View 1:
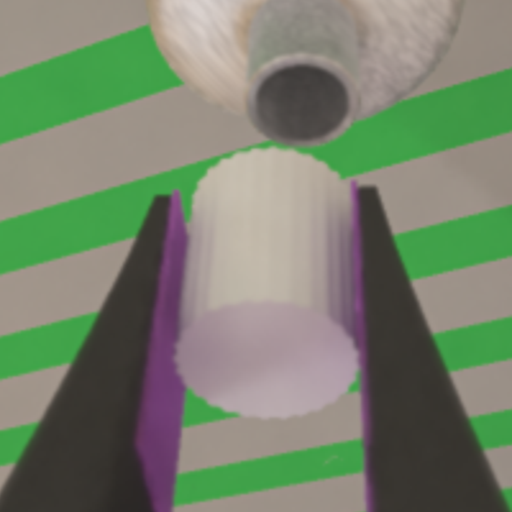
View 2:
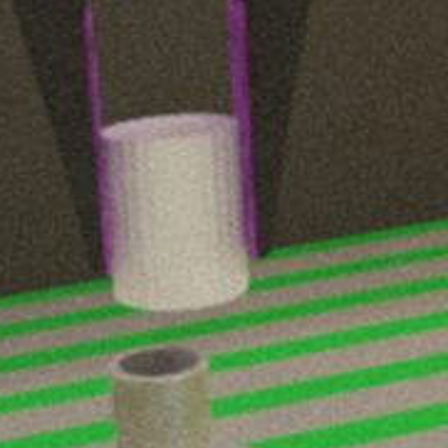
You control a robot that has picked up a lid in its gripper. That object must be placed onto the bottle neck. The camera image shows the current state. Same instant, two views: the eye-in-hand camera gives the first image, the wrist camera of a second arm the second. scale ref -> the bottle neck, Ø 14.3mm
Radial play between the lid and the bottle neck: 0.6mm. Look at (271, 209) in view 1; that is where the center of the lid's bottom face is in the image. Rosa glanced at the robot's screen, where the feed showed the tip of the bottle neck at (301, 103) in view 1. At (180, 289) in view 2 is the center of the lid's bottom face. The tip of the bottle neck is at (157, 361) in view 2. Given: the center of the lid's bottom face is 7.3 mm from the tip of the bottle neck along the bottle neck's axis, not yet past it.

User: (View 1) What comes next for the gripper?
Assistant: Move the lid 3.4 mm right and 11.1 mm towards the camera. Then guide it straight on.
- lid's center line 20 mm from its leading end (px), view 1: (267, 331)
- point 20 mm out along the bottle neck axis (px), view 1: (301, 213)
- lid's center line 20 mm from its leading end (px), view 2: (171, 157)
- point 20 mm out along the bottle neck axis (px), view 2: (147, 227)
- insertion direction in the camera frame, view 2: [0.10, 0.92, 0.37]
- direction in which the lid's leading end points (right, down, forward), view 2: [0.10, 0.92, 0.37]
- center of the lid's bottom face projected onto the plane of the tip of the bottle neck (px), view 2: (184, 335)
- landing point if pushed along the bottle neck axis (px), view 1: (273, 171)
